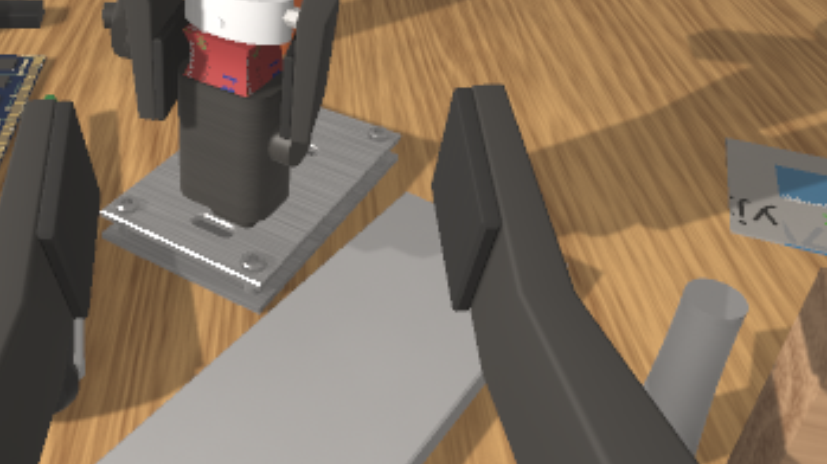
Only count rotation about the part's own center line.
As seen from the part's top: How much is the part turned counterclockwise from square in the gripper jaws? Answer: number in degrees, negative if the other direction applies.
-20
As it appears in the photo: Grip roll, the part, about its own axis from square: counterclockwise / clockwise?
clockwise
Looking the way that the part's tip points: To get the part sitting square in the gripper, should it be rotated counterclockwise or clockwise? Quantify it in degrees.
20° counterclockwise
